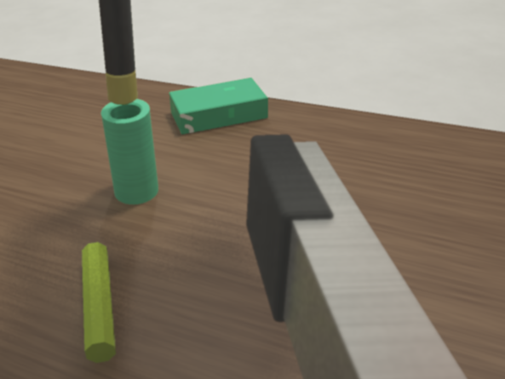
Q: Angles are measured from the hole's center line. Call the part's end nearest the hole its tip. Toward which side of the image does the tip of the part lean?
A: Left
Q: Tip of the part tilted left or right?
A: Left
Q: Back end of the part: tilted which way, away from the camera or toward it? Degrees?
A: Away from the camera, 3°
